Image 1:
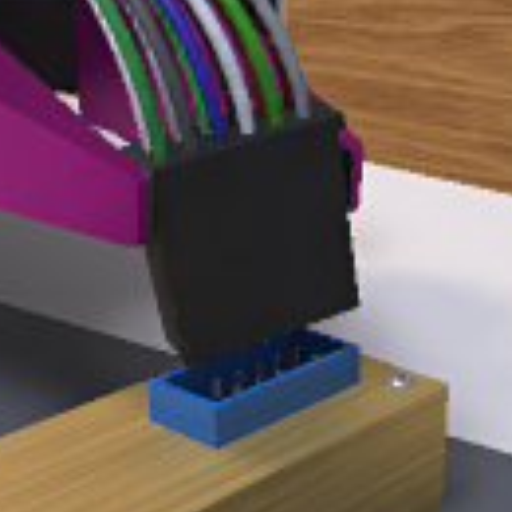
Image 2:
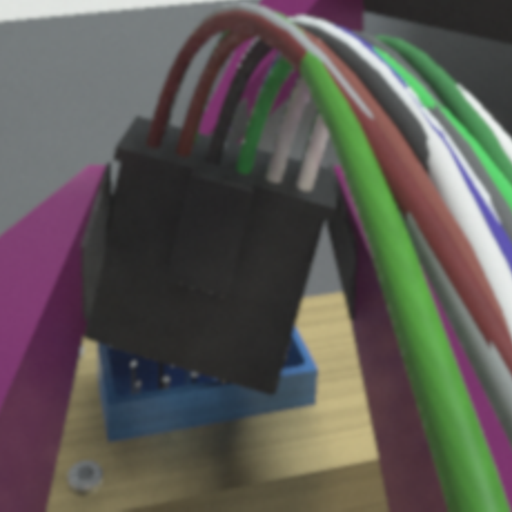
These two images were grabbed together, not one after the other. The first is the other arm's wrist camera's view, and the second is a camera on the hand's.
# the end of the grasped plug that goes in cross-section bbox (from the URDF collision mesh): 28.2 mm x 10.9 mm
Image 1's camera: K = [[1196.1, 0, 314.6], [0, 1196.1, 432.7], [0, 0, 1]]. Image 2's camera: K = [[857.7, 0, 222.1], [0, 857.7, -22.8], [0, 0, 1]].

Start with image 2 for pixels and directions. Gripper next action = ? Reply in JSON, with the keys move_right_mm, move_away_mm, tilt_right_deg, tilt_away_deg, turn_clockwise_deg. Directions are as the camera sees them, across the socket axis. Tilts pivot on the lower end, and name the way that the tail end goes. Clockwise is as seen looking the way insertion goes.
{"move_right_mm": 3.1, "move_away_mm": 3.4, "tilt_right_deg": -11, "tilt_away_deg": -2, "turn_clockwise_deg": -24}
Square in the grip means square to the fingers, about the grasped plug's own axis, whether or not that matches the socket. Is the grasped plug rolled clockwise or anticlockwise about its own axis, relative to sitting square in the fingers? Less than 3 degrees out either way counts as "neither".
clockwise
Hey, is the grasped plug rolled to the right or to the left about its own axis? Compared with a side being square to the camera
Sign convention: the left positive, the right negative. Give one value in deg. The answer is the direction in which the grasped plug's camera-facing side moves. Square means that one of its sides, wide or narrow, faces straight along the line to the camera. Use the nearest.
2
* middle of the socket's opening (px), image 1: [258, 362]
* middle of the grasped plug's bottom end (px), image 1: [263, 322]
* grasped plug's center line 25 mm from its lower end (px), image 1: [234, 165]
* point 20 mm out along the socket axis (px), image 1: [256, 231]
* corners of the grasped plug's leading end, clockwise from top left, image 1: [163, 337], [331, 280], [362, 307], [188, 368]
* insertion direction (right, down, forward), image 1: [-0.01, 0.90, 0.44]
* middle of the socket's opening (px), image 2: [205, 354]
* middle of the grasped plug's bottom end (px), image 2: [184, 344]
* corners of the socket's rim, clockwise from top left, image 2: [105, 343], [283, 316], [307, 365], [115, 397]
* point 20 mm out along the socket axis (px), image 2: [207, 237]
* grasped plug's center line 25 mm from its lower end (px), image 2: [222, 190]
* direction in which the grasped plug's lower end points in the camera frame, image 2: [-0.22, 0.95, 0.23]
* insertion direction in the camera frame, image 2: [-0.03, 0.96, 0.28]
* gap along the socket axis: 4.5 mm
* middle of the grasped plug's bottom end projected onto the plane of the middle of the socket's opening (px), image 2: [184, 370]
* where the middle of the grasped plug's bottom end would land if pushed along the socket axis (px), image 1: [263, 350]
